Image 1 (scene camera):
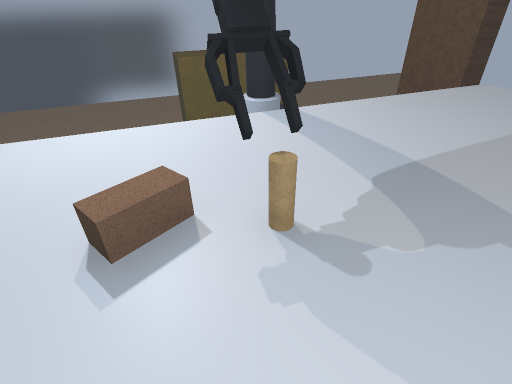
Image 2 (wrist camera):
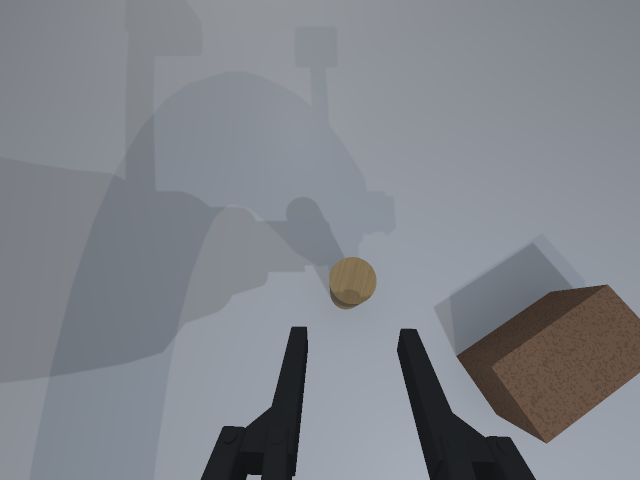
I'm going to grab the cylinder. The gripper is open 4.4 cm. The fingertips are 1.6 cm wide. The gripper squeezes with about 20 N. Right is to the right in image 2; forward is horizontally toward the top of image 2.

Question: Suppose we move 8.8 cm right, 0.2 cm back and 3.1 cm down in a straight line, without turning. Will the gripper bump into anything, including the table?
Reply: No
